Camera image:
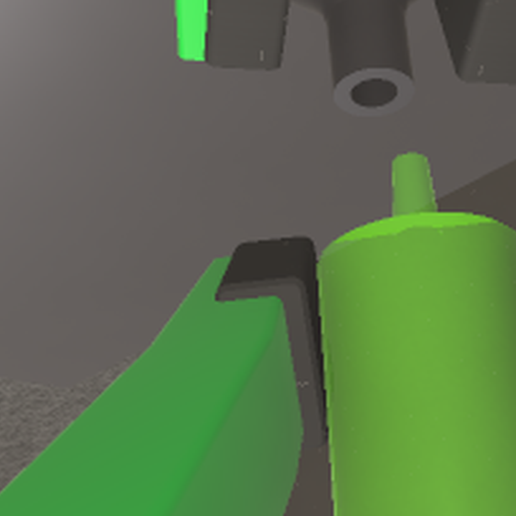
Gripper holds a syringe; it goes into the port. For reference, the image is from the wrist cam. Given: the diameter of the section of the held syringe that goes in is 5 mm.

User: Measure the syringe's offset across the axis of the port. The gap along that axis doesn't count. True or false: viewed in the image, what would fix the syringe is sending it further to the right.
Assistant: False
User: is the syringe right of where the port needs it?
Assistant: yes
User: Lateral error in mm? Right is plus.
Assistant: 3.0 mm
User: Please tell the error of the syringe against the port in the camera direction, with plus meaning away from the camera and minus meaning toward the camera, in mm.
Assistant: +1.7 mm
